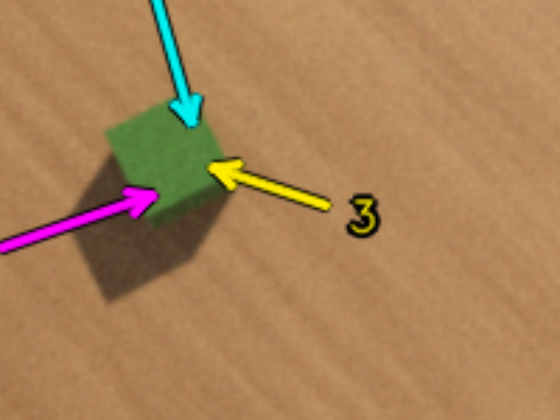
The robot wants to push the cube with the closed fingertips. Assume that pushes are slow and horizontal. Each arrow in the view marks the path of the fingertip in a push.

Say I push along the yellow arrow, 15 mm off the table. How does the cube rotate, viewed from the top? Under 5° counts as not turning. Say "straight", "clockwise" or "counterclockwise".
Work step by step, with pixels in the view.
The push goes from [326, 205] to [214, 168].
In the view, it goes mostly left.
The center of mass is at [171, 159].
The push's line passes through the center of mass.
Pushing left, through the center of mass, slides it with almost no turn.
Answer: straight
